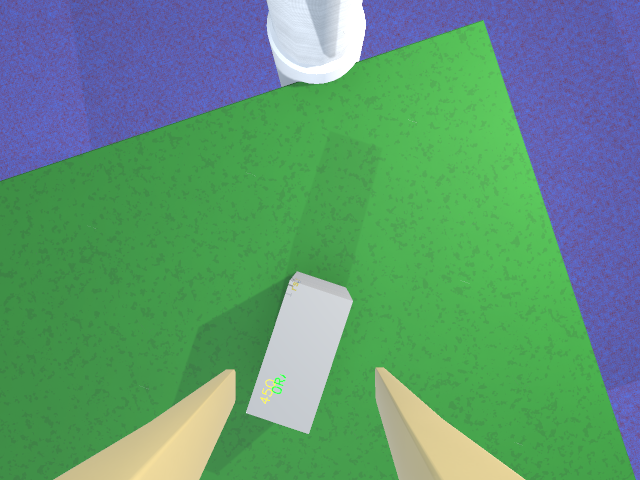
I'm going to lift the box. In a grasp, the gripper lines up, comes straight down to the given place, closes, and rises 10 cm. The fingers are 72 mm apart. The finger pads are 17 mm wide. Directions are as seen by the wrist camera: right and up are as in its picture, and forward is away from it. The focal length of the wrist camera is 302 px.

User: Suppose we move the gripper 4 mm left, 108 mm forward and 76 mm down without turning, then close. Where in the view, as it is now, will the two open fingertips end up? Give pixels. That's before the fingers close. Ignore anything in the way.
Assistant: [265, 411] and [348, 410]

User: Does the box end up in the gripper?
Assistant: No

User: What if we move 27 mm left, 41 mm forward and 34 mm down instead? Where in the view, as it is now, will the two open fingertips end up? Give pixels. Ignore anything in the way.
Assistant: [211, 406] and [321, 405]

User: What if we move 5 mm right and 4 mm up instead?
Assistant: [244, 377] and [384, 375]

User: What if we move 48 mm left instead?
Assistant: [142, 384] and [281, 382]

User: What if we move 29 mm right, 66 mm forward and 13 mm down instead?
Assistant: [300, 358] and [398, 357]

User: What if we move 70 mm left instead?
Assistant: [99, 384] and [238, 382]

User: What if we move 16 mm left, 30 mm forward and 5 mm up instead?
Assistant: [222, 352] and [340, 351]

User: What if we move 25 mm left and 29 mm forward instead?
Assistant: [208, 361] and [325, 360]
